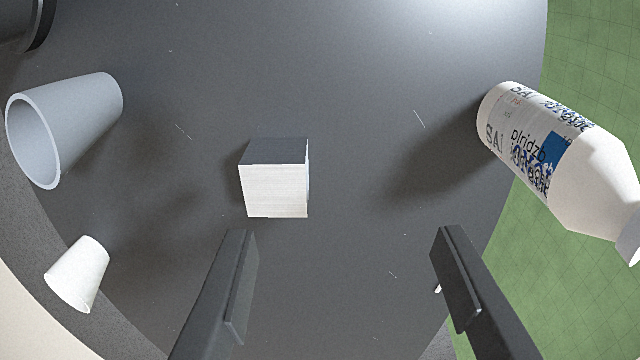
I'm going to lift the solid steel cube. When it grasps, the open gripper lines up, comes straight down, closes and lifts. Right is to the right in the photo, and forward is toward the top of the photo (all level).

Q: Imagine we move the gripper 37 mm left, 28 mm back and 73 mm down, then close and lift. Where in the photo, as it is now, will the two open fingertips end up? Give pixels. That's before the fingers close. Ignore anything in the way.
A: [228, 191] and [328, 191]

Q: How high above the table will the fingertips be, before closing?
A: 37 mm

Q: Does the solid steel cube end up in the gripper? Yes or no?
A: Yes
